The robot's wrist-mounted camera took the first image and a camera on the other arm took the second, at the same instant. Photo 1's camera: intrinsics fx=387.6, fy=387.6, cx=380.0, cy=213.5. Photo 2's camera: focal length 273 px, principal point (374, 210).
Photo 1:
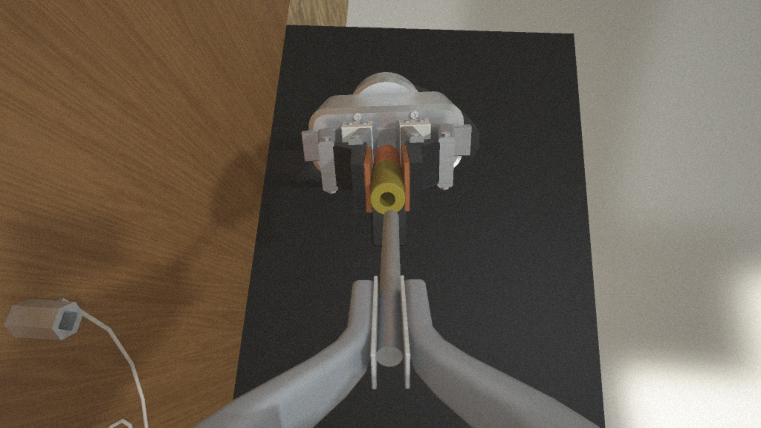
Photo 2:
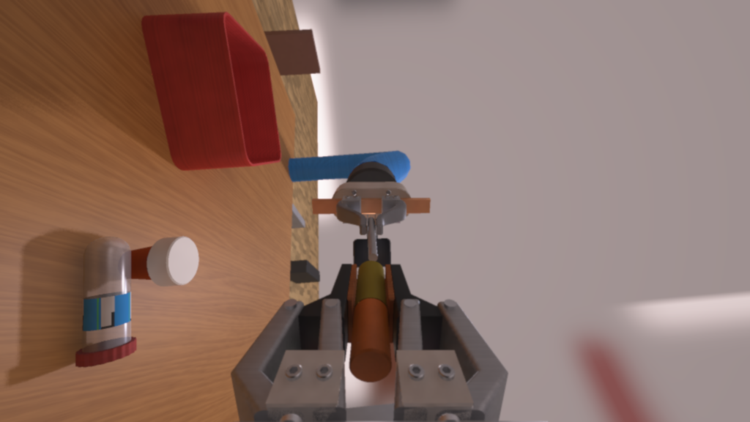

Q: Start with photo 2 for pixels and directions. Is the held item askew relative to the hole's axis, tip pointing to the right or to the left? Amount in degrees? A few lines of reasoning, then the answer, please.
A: Tip at (373, 257)
50 mm back along its center line: (371, 227)
If it were straight, that would be at (372, 228)
The difference has a component of 1.3 px to the left
At about 1.29 px/mm, that's 1.3 / 1.29 = 1.0 mm
Its tail end leans asin(1.0 / 50) = 1° that way, so its tip points to the right
=> right, 1 degree
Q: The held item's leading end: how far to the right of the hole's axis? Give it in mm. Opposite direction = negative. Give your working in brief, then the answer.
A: Tip at (373, 257), hole at (371, 272)
Gap along the axis ≈ 16.7 mm
Pushed straight in, it lands at (373, 271)
Its miss has a component of 2.1 px to the right
Scale that way ≈ 1.84 px/mm
Offset = 2.1 / 1.84 = 1.1 mm
=> 1.1
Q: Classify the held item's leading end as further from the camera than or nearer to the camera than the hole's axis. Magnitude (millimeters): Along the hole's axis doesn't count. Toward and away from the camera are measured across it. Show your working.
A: Tip at (373, 257), hole at (371, 272)
Gap along the axis ≈ 16.7 mm
Pushed straight in, it lands at (373, 271)
Its miss has a component of 0.2 px nearer to the camera
Scale that way ≈ 1.63 px/mm
Offset = 0.2 / 1.63 = 0.1 mm
=> nearer, 0.1 mm
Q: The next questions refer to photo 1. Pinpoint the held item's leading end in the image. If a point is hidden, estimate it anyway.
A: (391, 216)
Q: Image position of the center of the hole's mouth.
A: (387, 199)
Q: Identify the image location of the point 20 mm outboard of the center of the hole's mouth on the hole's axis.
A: (387, 220)
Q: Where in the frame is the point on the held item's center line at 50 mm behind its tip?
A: (389, 301)
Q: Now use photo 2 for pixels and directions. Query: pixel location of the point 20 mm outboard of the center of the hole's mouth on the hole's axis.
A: (371, 255)
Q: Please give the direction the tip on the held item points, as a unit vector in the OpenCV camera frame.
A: [0.03, 0.30, -0.95]
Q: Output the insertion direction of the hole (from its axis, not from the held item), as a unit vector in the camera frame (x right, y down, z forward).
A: [0.01, 0.30, -0.95]
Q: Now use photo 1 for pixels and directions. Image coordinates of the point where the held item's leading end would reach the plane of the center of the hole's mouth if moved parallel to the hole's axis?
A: (390, 199)
